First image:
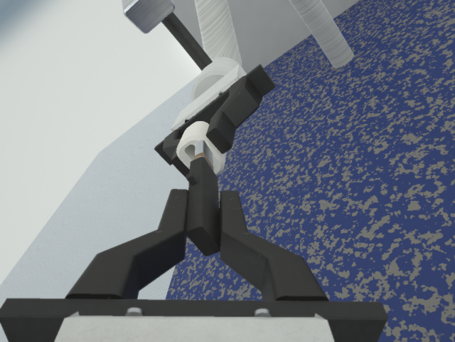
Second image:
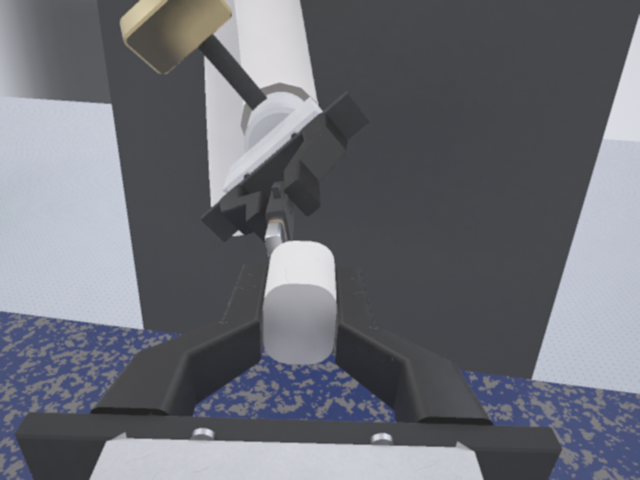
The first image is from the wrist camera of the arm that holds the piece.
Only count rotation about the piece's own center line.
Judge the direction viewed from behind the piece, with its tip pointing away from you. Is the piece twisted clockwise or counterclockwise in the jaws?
Counterclockwise

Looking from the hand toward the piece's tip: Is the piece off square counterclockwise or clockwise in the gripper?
Counterclockwise

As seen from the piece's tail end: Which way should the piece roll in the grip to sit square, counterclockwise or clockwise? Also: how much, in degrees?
Clockwise, 31°
